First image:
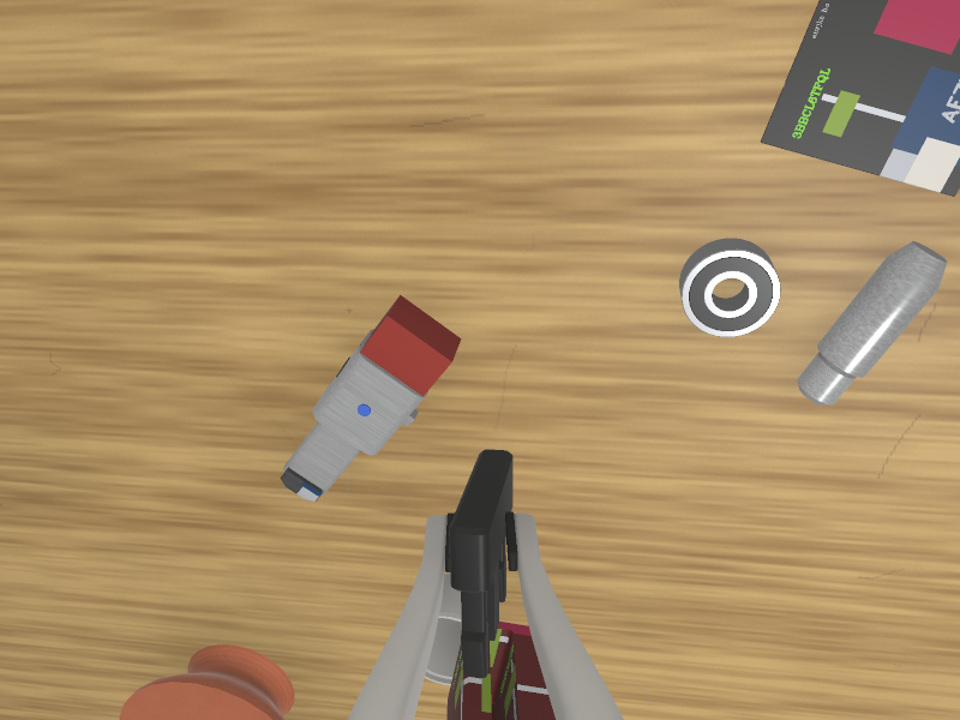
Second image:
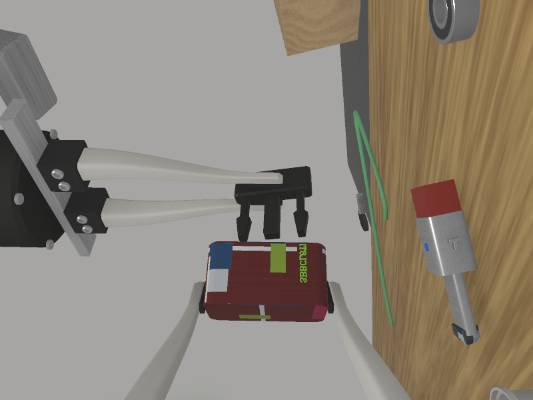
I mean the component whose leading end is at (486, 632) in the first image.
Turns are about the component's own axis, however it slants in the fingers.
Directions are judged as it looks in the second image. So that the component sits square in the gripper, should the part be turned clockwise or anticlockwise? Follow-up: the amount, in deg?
11° clockwise
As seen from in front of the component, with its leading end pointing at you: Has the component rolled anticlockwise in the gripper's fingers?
Yes
